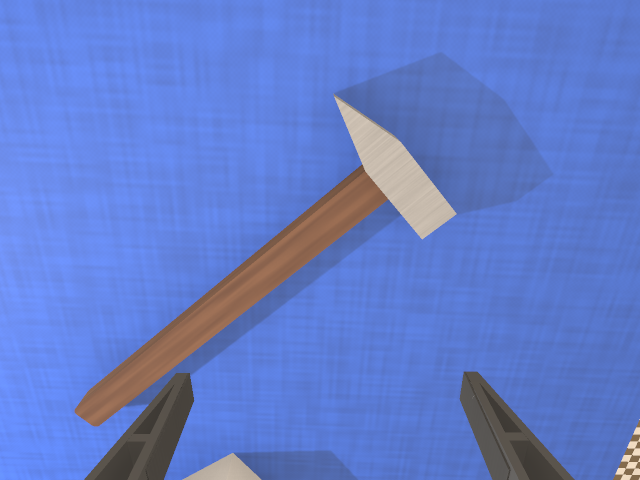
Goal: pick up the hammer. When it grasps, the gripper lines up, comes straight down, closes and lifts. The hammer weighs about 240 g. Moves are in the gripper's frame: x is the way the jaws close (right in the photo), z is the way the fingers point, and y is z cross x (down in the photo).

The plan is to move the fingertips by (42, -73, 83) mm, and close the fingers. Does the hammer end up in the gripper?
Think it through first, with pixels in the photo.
Open fingertips: (314, 133) and (517, 130)
Their height above the table: 13 mm
Way in: clear.
The fingers overlap it by 7 mm from their tips.
Width at the pads: 22 mm
Once gripped, the pads press on it about 15° from head-on.
Weight: about 240 g
Center of mass: (363, 197), 32 mm horizontally from the middle of where it's gripped
The pads can hold that.
Answer: Yes
